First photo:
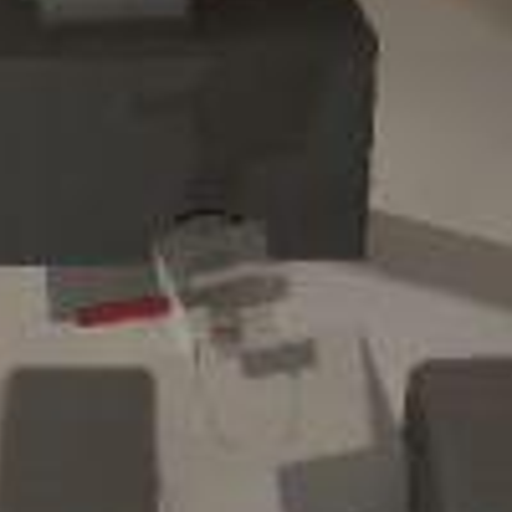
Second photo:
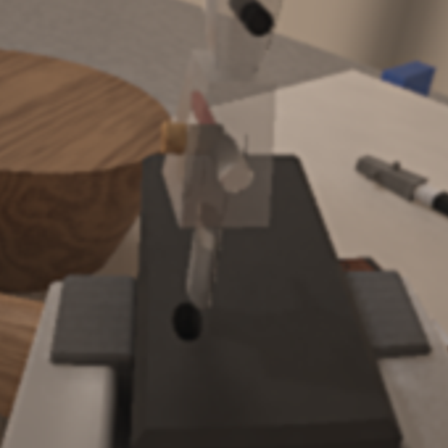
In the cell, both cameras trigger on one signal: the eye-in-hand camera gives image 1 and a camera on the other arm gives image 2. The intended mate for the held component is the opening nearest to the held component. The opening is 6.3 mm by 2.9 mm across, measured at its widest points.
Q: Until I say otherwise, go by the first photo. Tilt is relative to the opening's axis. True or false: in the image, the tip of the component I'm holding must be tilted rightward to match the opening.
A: True
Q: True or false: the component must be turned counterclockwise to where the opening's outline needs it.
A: False
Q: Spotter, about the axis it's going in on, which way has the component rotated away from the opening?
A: Counterclockwise
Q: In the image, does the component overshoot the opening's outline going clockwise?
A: No.
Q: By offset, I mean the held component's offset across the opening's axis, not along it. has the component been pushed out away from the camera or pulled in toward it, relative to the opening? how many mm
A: pulled in toward the camera, 1.2 mm
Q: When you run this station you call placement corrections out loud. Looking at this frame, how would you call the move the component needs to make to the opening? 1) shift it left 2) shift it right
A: 2
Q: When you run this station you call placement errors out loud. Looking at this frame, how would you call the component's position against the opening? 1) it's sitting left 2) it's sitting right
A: 1
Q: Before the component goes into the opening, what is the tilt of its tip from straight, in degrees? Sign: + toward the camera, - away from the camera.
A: -5°
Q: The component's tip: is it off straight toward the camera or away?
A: Away, by 5°.
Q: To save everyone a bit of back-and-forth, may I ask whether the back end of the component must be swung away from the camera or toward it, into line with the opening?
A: Away
